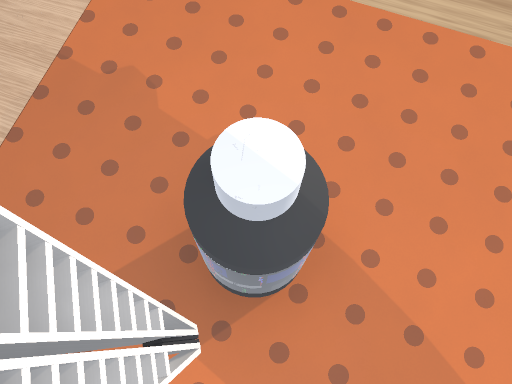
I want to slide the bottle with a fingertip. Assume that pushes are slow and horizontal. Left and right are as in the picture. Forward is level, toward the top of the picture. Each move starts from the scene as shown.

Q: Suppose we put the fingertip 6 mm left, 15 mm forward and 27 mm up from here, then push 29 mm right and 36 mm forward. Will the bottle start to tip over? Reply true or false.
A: true

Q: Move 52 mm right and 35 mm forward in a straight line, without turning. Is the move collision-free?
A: No.

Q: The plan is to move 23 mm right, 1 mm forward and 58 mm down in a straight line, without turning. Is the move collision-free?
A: Yes

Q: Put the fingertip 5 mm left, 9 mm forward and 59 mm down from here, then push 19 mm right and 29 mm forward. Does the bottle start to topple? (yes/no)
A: no

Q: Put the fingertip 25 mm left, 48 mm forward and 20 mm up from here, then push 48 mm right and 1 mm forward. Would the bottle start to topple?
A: Yes.

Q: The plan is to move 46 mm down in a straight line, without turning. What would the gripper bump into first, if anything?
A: Nothing
